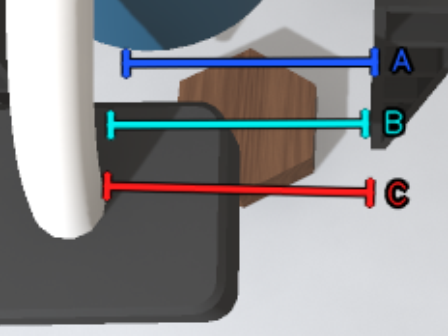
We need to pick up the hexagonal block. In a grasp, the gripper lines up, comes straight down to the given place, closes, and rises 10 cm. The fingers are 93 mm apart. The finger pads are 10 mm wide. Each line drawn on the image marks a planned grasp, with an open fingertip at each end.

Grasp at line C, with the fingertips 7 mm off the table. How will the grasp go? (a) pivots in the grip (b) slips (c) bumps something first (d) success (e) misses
b
